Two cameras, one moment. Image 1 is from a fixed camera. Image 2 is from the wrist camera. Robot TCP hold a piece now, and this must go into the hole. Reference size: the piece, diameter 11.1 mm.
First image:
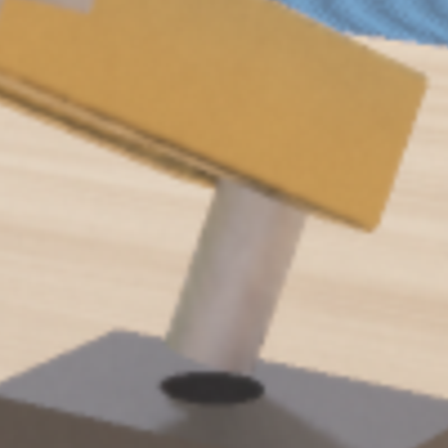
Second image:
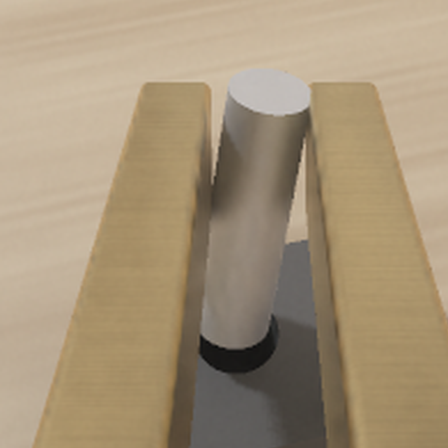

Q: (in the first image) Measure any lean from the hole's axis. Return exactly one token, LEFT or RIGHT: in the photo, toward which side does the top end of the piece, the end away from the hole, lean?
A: RIGHT
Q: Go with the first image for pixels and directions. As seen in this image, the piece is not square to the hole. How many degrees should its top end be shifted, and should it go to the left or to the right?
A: 16.8 degrees, to the left
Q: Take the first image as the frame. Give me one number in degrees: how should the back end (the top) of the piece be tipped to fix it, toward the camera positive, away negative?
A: +5.9°
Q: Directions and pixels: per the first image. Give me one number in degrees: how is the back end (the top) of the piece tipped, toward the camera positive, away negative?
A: -5.9°
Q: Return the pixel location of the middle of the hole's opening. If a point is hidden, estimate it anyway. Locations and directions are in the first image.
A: (212, 388)
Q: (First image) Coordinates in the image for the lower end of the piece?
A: (209, 355)
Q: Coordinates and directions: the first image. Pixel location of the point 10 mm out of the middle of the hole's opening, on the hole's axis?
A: (214, 305)
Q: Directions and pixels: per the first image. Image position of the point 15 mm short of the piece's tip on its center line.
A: (250, 234)
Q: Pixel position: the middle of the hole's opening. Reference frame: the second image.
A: (236, 332)
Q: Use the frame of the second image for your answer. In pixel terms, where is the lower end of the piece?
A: (231, 318)
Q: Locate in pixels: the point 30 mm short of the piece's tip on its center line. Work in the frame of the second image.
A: (261, 144)
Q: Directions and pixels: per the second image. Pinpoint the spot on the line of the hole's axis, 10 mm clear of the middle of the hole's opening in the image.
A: (235, 294)
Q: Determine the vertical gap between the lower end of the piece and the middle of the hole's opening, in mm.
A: 3.8 mm
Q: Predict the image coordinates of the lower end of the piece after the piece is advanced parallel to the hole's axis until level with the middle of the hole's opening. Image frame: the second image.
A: (231, 332)
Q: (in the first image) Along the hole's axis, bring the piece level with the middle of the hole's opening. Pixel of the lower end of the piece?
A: (208, 386)
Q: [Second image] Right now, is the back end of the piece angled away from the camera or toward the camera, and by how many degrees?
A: Away from the camera, 15.5 degrees
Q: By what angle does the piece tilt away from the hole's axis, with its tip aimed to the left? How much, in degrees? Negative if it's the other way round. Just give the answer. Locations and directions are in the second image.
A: 8.8
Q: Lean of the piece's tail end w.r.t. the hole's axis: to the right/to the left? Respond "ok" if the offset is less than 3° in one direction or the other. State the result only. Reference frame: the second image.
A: right
